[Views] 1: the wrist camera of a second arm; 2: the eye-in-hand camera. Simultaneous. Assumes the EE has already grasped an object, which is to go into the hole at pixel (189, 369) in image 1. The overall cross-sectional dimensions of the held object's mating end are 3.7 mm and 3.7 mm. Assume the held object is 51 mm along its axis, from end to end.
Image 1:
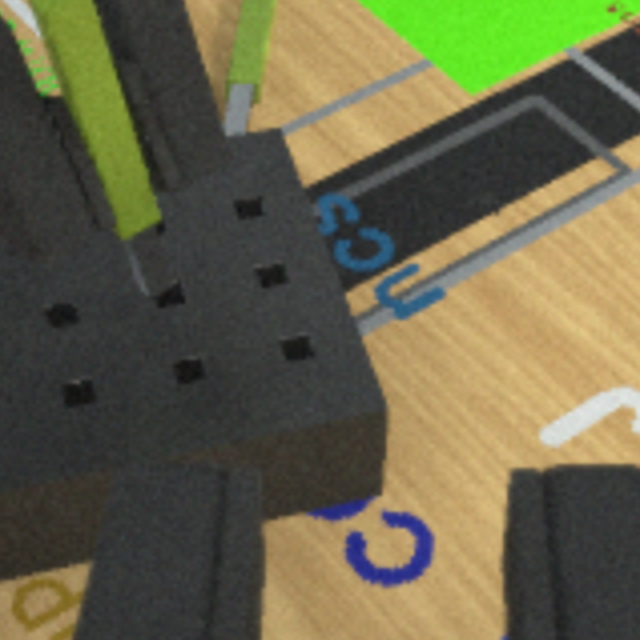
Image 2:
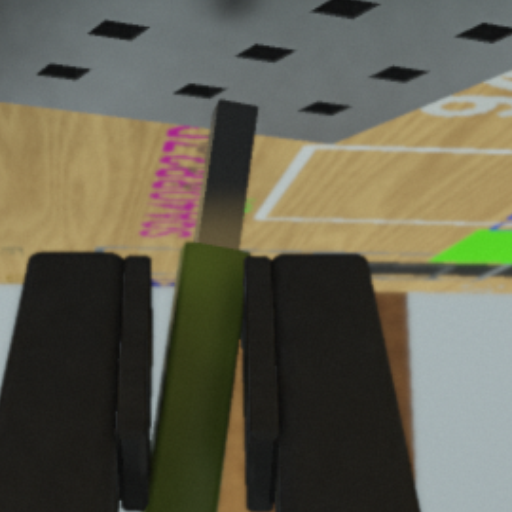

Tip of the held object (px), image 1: (155, 285)
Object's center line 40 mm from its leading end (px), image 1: (81, 63)
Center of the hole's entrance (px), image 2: (199, 91)
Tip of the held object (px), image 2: (235, 108)
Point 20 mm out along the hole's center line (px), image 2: (199, 293)
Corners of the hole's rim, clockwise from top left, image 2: (173, 93), (190, 83), (226, 88), (208, 98)
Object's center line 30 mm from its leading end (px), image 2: (187, 449)
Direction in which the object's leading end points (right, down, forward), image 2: [0.15, -0.92, 0.37]
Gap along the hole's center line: 4.8 mm
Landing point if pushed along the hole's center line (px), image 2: (235, 57)
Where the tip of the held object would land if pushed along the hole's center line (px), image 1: (157, 309)

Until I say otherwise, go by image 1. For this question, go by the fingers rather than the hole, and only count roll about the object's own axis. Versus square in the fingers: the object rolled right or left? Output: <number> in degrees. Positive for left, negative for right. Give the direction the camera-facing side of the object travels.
8

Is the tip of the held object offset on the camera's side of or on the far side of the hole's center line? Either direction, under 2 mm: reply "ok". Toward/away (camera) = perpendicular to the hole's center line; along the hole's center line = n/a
Far side

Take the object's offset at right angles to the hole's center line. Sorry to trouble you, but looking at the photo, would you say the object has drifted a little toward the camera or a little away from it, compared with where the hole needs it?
away

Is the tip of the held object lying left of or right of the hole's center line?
Left

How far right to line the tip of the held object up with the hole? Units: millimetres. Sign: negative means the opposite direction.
3.5

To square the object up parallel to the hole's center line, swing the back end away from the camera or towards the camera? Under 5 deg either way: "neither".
neither

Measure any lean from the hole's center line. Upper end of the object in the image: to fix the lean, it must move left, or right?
right

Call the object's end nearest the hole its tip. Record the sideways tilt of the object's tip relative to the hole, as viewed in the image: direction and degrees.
Right, 9°

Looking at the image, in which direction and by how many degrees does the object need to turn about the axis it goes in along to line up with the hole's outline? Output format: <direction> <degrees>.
clockwise 18

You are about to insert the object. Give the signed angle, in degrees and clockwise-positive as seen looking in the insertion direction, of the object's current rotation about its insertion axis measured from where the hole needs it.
-18°
